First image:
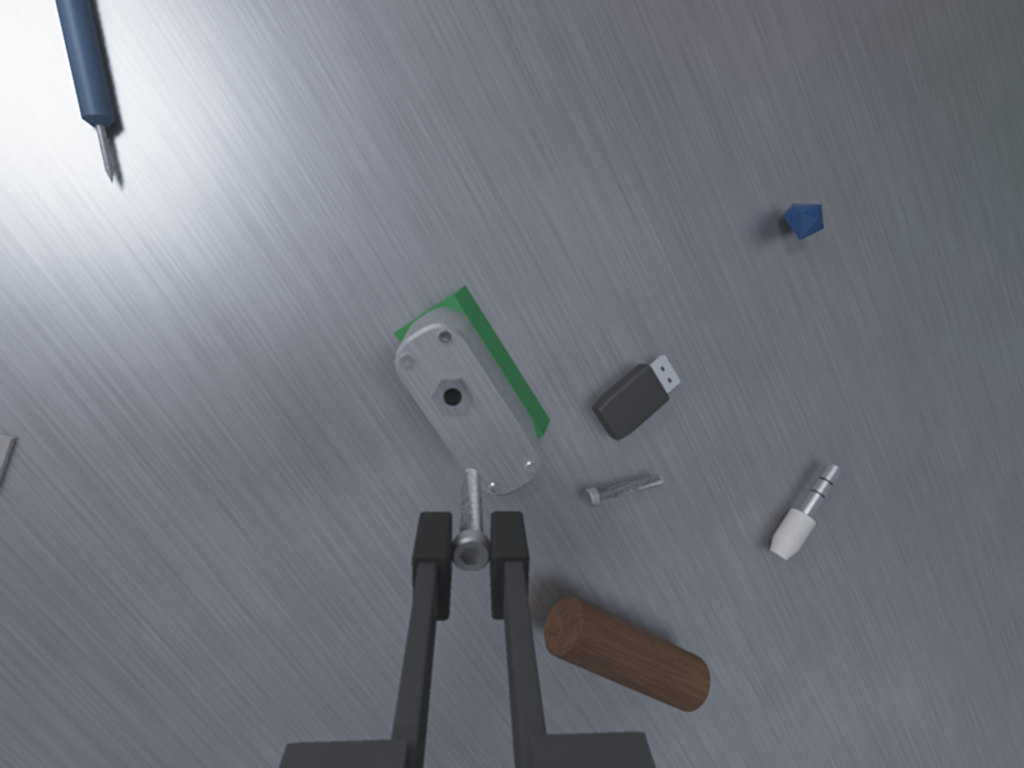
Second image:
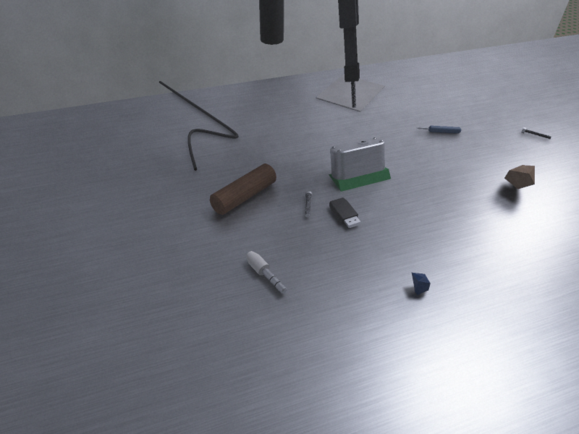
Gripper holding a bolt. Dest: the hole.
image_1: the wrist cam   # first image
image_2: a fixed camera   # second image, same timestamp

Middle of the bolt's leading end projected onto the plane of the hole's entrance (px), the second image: (355, 143)
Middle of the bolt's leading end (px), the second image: (354, 107)
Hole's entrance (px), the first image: (452, 397)

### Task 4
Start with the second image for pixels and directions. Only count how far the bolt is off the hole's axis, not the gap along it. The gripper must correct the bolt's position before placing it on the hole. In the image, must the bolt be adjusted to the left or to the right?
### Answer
To the right
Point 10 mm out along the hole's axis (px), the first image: (451, 407)
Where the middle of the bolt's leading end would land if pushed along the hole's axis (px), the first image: (472, 421)
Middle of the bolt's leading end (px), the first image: (471, 476)
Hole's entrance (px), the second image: (363, 141)
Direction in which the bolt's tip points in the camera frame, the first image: [-0.06, -0.29, 0.96]
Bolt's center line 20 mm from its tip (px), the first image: (471, 517)
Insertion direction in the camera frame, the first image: [-0.06, -0.29, 0.96]
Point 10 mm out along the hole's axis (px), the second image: (363, 133)

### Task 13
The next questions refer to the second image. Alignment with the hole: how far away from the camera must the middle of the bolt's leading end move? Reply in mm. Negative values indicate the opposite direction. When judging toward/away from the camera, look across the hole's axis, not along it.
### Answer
5.6
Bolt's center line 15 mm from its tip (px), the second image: (353, 93)
